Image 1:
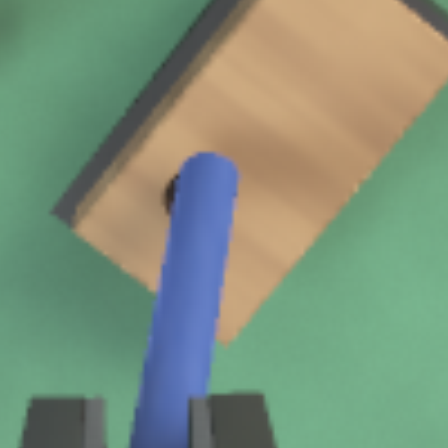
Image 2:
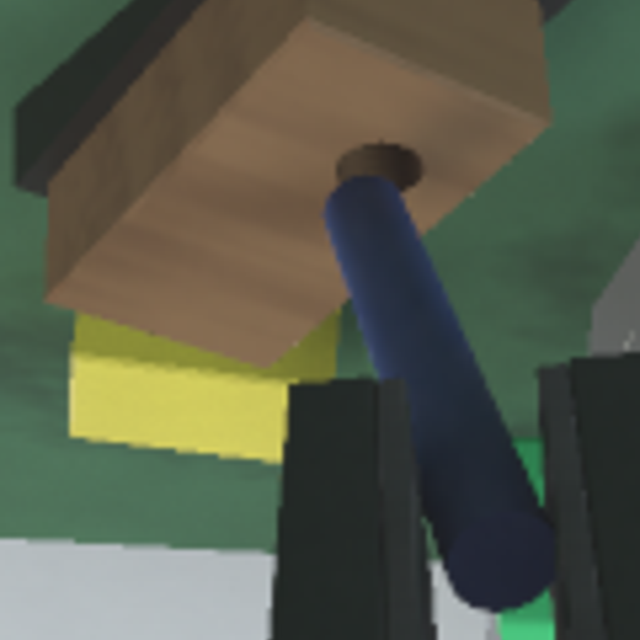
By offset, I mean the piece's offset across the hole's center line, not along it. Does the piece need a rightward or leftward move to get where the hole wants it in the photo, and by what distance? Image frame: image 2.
Rightward, 1.5 mm

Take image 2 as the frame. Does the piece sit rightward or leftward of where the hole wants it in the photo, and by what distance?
Leftward, 1.5 mm

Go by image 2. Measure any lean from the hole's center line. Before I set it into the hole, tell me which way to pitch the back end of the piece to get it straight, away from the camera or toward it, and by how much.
Away from the camera by 32.7°

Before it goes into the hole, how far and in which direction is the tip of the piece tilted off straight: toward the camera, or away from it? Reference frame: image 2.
32.7° away from the camera

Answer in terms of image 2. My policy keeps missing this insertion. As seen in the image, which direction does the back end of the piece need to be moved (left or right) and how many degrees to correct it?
Left, 7.4 degrees

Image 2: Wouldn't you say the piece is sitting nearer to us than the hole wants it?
No
